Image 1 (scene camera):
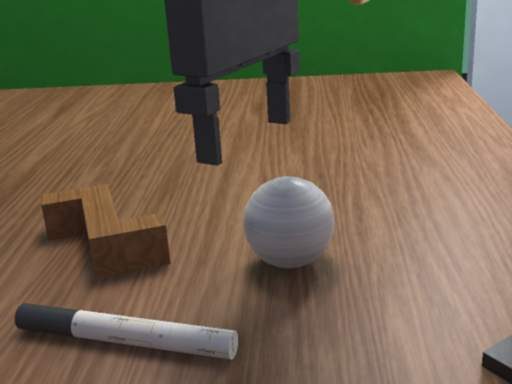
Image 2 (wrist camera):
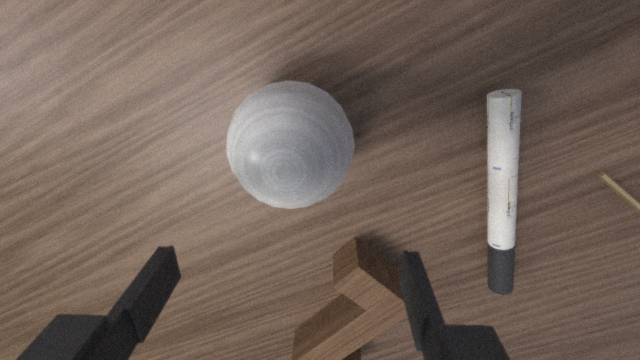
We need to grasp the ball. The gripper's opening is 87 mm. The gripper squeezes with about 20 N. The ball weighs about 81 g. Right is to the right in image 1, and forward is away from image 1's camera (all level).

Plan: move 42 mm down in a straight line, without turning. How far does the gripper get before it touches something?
All the way
